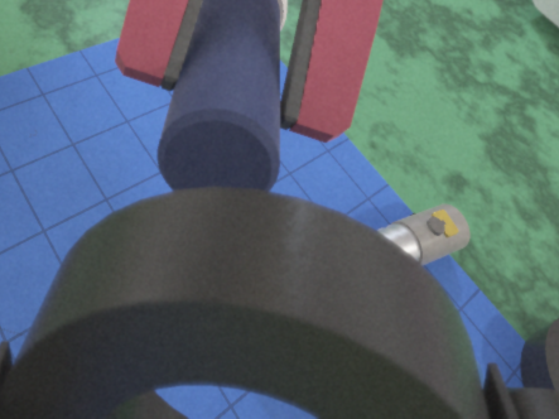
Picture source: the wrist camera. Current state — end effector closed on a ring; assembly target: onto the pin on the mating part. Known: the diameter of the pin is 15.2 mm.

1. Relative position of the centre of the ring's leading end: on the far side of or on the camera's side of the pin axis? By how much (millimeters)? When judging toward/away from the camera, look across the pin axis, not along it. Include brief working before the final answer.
Leading end at (250, 356), pin at (217, 166)
Gap along the axis ≈ 22.2 mm
Pushed straight on, it lands at (257, 189)
Its miss has a component of 17.5 px away from the camera
Scale that way ≈ 6.68 px/mm
Offset = 17.5 / 6.68 = 2.6 mm
Answer: Far side, 2.6 mm

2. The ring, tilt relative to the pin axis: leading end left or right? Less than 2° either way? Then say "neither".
Right

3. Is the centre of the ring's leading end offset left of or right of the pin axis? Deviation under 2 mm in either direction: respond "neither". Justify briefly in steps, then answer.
Leading end at (250, 356), pin at (217, 166)
Gap along the axis ≈ 22.2 mm
Pushed straight on, it lands at (257, 189)
Its miss has a component of 42.6 px right
Scale that way ≈ 8.27 px/mm
Offset = 42.6 / 8.27 = 5.2 mm
Answer: Right

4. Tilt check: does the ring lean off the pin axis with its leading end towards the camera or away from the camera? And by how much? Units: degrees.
0°
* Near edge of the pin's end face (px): (220, 121)
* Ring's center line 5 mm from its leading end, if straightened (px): (247, 411)
